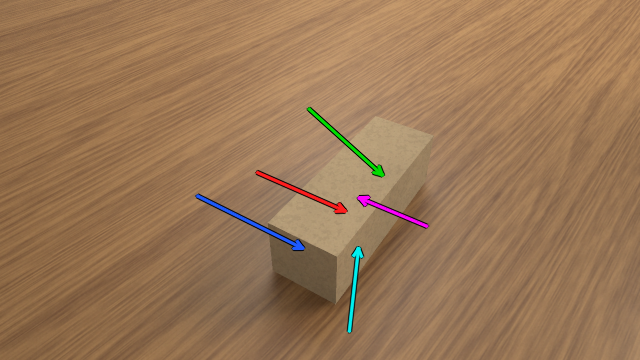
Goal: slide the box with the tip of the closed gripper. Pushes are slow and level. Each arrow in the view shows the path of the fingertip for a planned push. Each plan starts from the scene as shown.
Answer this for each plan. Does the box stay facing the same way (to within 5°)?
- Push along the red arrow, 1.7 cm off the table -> No.
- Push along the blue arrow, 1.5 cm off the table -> No.
